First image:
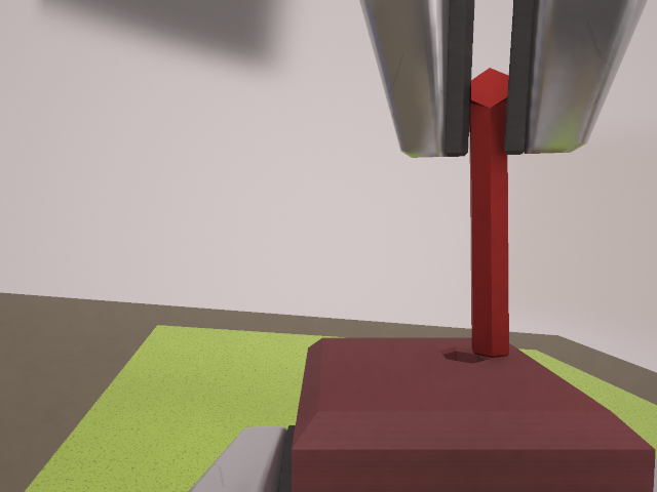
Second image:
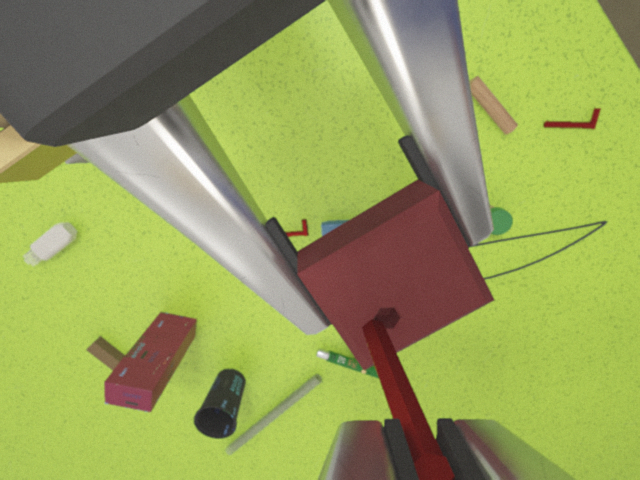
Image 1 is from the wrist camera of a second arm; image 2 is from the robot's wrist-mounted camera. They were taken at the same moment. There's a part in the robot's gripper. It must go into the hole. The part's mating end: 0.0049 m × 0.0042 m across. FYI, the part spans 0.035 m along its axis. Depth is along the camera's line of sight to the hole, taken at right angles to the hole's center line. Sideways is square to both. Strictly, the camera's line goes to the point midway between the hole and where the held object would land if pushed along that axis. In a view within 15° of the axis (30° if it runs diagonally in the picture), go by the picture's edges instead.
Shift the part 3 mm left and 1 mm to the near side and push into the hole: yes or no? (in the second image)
No. That move goes the wrong way. Swing the part's tail end 2° to the near side, pivoting on its tip. Twist it 16° counterclockwise, as seen from its tail end. Shift the part 3 mm right and 1 mm to the near side. Then guide it straight in.
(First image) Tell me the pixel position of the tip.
[489, 352]
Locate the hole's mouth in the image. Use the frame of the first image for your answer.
[463, 354]
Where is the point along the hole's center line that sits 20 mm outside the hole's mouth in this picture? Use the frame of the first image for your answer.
[467, 198]
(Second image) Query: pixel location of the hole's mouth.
[387, 319]
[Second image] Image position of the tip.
[373, 328]
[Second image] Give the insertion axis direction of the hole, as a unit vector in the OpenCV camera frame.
[-0.05, -0.31, 0.95]
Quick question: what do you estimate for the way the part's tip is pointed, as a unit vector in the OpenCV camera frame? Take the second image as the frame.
[-0.08, -0.33, 0.94]
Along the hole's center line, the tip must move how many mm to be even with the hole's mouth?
0 mm
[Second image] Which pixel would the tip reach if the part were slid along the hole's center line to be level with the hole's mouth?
[373, 327]
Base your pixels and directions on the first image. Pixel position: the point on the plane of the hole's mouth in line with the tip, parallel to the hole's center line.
[489, 354]
